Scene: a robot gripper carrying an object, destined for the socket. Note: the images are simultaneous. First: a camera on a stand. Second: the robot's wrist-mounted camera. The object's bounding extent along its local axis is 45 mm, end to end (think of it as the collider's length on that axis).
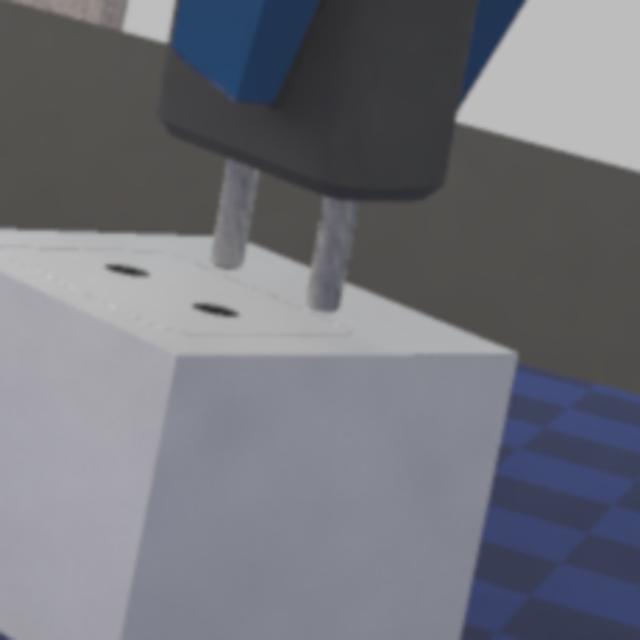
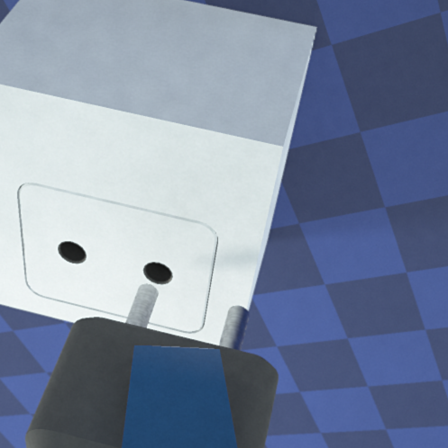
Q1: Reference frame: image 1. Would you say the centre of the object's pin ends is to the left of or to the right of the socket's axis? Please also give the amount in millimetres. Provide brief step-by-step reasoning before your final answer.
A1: Tip at (273, 287), socket at (170, 289)
Gap along the axis ≈ 5.6 mm
Pushed straight in, it lands at (264, 330)
Its miss has a component of 99.9 px to the right
Scale that way ≈ 7.64 px/mm
Offset = 99.9 / 7.64 = 13.1 mm
So: 13.1 mm right

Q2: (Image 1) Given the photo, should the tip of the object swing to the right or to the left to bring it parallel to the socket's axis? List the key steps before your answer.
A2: Tip at (273, 287)
30 mm back along its center line: (312, 59)
If it were straight, that would be at (318, 59)
The difference has a component of 6.2 px to the left
At about 7.83 px/mm, that's 6.2 / 7.83 = 0.8 mm
Its rear end leans asin(0.8 / 30) = 2° that way, so its tip points to the right
So: Left

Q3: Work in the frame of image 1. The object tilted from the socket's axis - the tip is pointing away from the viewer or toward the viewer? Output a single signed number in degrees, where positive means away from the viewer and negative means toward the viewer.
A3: 2

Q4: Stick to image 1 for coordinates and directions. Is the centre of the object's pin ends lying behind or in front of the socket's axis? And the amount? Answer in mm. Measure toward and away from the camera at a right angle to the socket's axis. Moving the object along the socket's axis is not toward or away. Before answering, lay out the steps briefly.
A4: Image 1: tip at (273, 287), socket at (170, 289)
Image 2: tip at (193, 300), socket at (114, 262)
Let g be the gap along the axis, d the offset away from image 1's camera, and s the offset to the right in image 1
s ≈ 13.1 mm
In image 1 it looks 2.8 mm out along the axis: 0.98 g + 0.2 d = 2.8
In image 2 it looks 17.7 mm across the axis (right is positive): -0.89 d + 0.46 s = 17.7
Solving: g = 5.5 mm, d = -13.1 mm
So: 13.1 mm in front
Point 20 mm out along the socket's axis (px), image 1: (199, 143)
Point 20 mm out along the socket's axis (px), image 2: (84, 331)
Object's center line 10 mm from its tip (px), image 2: (182, 337)
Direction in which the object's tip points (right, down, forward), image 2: [0.25, -0.76, 0.60]
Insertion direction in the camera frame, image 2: [0.25, -0.73, 0.64]
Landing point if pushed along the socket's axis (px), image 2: (200, 281)

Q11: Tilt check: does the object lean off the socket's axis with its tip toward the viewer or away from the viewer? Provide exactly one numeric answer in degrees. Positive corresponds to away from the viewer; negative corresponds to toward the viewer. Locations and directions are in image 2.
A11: -2

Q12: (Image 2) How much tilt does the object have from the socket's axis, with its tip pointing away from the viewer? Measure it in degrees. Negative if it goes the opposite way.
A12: -2
